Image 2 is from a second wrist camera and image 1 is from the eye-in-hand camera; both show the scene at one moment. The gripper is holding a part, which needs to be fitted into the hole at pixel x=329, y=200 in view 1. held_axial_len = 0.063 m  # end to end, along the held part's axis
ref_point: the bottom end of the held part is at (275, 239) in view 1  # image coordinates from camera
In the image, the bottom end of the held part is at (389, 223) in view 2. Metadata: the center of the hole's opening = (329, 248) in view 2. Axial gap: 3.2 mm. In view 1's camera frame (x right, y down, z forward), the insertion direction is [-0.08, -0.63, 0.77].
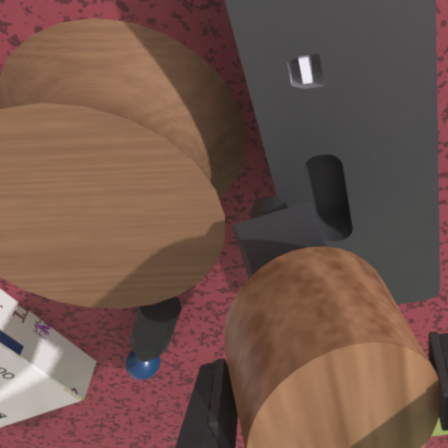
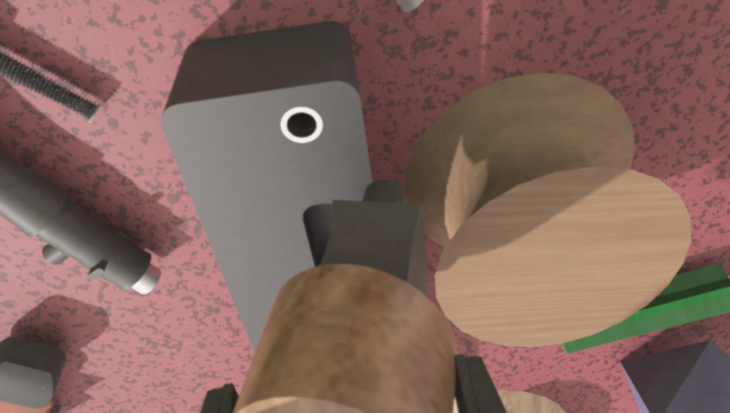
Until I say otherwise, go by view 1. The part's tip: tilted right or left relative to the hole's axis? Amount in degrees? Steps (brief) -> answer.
Tip at (275, 239)
50 mm back along its center line: (330, 380)
If it were straight, that would be at (270, 402)
The difference has a component of 60.3 px right
At about 4.71 px/mm, that's 60.3 / 4.71 = 12.8 mm
Its back end leans asin(12.8 / 50) = 15° that way, so its tip points left
=> 15° left
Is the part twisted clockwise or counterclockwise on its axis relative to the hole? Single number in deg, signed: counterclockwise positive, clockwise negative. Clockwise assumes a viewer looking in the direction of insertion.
-1
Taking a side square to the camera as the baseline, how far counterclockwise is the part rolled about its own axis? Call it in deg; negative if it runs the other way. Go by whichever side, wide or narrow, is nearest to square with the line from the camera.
-5
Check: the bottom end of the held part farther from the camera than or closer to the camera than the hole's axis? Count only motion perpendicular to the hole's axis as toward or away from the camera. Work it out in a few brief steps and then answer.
View 1: tip at (275, 239), hole at (329, 200)
View 2: tip at (389, 223), hole at (329, 248)
Let g be the gap along the axis, d the offset away from view 1's camera, and s the offset to the right in view 1
s ≈ -15.3 mm
In view 1 it looks 9.7 mm out along the axis: 0.64 g + 0.76 d + 0.06 s = 9.7
In view 2 it looks -5.4 mm out along the axis: 0.7 g - 0.72 d - 0.02 s = -5.4
Solving: g = 3.3 mm, d = 11.2 mm
=> farther
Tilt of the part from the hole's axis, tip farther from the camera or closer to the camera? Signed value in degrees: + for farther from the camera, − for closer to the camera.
5
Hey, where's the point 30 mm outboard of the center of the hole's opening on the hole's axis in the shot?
(336, 282)
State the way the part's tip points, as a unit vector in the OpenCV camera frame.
[-0.33, -0.54, 0.77]
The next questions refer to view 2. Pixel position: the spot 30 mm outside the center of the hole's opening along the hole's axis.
(333, 338)
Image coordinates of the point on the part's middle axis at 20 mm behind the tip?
(376, 285)
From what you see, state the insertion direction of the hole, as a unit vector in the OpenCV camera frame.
[-0.08, -0.64, 0.76]
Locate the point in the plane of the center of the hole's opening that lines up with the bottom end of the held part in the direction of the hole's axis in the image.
(388, 215)
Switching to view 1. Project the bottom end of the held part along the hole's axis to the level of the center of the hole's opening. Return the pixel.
(276, 231)
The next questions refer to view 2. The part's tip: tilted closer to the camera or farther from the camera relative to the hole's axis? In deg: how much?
3° closer
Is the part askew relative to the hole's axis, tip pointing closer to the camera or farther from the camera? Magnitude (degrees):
3° closer
